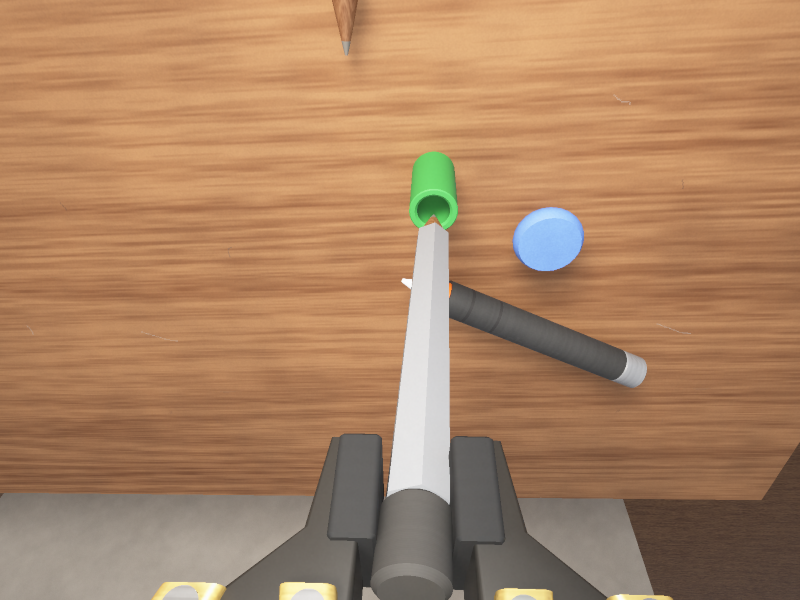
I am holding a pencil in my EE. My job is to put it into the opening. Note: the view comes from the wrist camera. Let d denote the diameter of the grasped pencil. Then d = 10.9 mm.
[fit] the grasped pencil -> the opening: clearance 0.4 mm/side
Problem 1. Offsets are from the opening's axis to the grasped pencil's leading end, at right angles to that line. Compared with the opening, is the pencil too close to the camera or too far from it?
Too far
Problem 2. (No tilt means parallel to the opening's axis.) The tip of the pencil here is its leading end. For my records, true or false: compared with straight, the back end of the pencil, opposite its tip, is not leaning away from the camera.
True
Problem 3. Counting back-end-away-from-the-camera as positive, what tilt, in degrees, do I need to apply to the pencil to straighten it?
6 degrees
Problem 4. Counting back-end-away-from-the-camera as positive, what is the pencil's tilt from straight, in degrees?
-6 degrees
